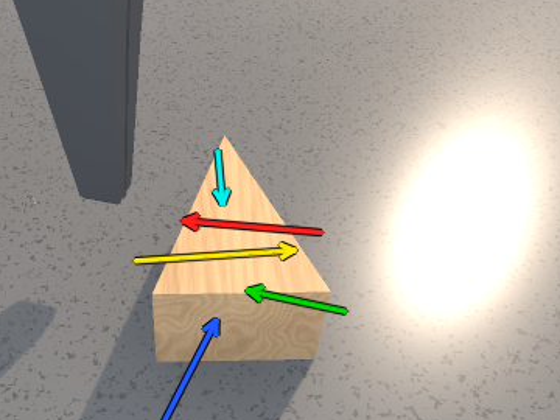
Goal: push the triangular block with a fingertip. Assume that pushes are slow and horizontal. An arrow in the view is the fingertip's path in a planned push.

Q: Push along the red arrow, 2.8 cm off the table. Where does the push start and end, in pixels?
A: From [320, 232] to [184, 221]

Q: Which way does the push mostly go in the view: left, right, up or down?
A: left

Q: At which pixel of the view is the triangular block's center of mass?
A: [232, 266]

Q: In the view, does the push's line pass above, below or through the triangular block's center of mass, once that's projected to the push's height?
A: Above it

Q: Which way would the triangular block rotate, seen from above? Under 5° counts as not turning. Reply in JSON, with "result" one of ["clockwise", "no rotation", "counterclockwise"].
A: {"result": "counterclockwise"}
